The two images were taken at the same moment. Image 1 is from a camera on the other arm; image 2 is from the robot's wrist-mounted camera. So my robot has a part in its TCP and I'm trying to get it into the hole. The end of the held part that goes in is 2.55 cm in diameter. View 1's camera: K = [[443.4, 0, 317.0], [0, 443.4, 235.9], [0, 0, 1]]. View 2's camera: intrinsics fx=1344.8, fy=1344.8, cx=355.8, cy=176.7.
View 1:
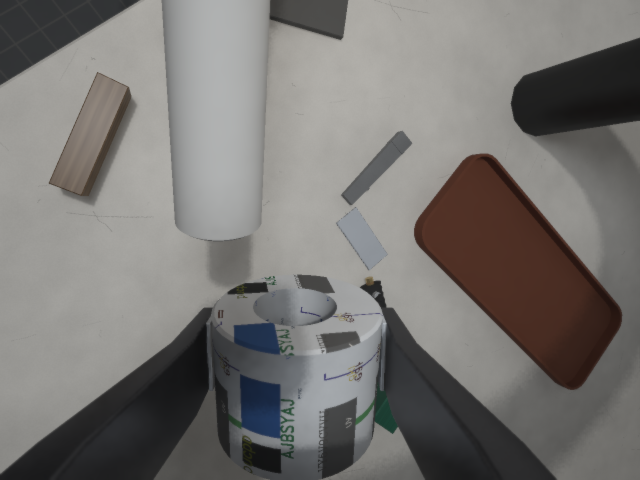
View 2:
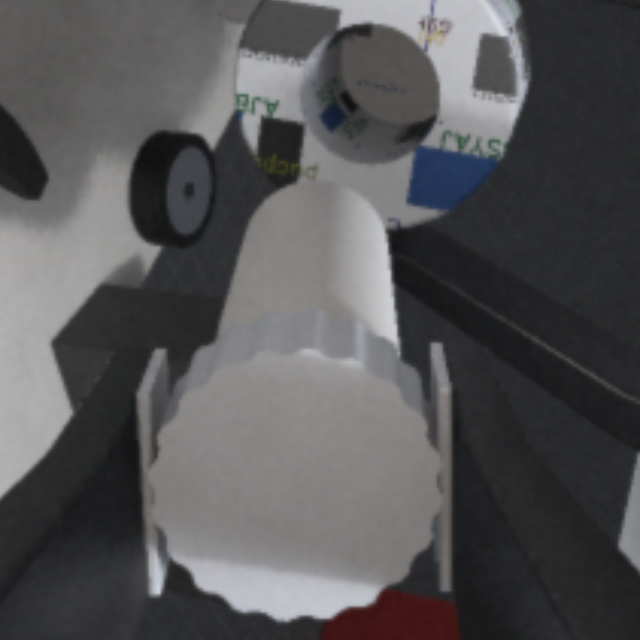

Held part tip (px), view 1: (219, 223)
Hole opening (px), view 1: (295, 305)
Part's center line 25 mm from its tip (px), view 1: (218, 142)
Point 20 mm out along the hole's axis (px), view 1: (295, 248)
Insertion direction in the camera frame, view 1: [-0.02, 0.95, 0.30]
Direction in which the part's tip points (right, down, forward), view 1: [-0.09, 0.88, 0.46]
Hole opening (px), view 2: (369, 94)
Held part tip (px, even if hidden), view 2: (315, 249)
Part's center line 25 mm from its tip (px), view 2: (312, 292)
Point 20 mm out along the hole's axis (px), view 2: (350, 113)
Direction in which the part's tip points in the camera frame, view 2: [-0.01, -0.22, 0.98]
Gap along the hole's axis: 28.6 mm
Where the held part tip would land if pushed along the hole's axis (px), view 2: (346, 209)
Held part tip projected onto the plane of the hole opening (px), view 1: (222, 308)
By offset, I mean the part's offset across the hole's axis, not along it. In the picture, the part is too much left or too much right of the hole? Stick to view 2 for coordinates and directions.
Too much left
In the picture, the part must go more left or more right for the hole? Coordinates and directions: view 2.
More right
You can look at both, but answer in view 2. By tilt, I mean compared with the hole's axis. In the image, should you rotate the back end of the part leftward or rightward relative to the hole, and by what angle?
Leftward, 11°
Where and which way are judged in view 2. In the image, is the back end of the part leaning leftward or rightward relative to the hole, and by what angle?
Rightward, 11°
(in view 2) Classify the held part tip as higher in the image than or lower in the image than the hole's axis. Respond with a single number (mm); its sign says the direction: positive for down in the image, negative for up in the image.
23.0
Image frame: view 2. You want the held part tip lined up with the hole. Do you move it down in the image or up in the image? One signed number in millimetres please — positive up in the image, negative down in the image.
23.0
